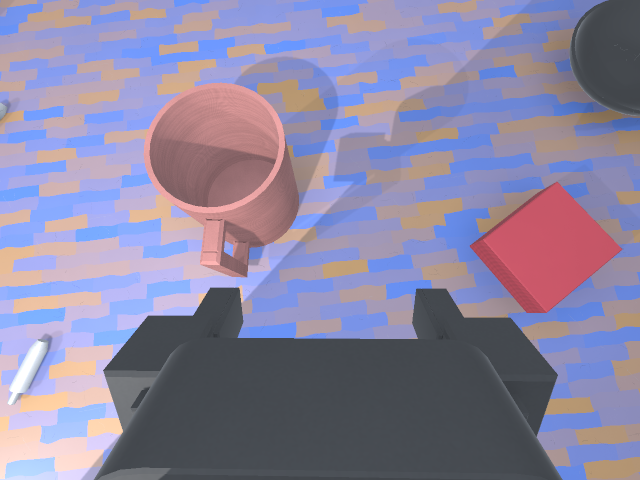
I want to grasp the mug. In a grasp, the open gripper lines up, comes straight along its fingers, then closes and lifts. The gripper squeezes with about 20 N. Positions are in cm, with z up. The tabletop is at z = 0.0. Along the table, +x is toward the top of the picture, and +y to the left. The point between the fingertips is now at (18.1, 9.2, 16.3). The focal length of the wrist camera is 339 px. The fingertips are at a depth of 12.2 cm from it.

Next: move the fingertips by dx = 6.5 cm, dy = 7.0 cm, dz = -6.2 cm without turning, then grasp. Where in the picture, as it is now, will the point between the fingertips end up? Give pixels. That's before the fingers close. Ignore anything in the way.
(206, 193)

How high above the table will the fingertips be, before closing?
10.1 cm

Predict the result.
A finger hits the mug on the way in.
